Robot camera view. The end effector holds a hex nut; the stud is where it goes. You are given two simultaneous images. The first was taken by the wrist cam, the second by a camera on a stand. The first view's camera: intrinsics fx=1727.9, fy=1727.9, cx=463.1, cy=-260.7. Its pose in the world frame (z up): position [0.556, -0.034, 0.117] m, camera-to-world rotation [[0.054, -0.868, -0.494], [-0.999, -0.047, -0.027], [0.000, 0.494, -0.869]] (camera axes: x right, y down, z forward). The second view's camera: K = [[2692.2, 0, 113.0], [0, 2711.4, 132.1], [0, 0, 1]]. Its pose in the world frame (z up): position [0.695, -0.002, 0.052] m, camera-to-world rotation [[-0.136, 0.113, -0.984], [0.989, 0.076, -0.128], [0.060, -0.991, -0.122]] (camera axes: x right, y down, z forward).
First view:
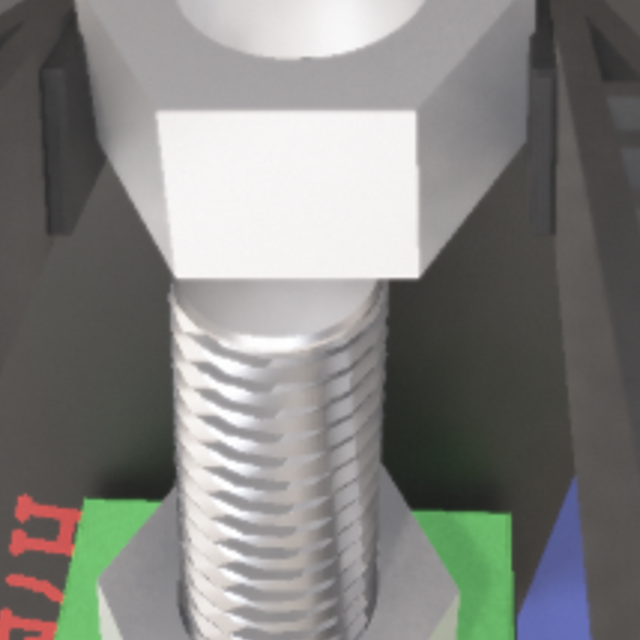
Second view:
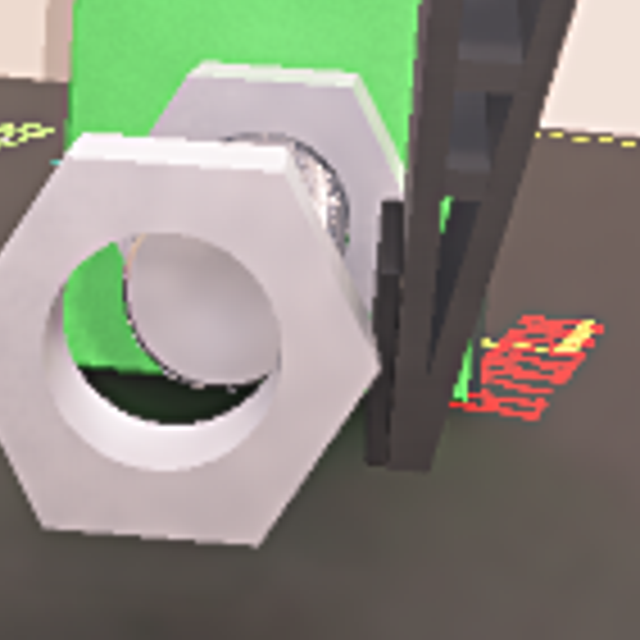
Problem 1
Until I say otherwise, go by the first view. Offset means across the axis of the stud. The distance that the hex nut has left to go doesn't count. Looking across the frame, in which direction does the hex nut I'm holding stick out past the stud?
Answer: To the right.
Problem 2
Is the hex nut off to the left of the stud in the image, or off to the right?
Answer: It's off to the right.
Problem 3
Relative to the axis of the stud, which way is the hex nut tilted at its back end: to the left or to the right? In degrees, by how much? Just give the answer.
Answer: 3.1° left
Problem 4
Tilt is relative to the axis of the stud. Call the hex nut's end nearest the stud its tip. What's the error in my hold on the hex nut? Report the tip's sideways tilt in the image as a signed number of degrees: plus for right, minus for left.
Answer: 3.1°
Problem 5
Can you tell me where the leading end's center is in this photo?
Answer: [313, 135]
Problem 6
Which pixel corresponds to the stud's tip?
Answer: [279, 257]
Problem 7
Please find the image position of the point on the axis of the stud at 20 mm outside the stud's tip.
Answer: [279, 84]
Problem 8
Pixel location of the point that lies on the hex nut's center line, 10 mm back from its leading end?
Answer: [308, 43]
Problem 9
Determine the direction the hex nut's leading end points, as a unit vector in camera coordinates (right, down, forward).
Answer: [0.00, 0.87, 0.50]
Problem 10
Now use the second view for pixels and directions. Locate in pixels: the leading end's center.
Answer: [174, 315]
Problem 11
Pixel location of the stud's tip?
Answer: [220, 292]
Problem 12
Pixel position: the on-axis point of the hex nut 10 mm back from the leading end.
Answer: [167, 336]
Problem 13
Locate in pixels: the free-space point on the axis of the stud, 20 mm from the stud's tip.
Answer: [199, 331]
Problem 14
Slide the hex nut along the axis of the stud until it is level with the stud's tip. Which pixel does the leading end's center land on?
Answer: [191, 287]
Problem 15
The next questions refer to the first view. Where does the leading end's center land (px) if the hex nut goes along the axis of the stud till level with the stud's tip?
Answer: [311, 260]
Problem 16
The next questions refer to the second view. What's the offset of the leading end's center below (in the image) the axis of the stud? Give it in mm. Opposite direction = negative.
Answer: -0.4
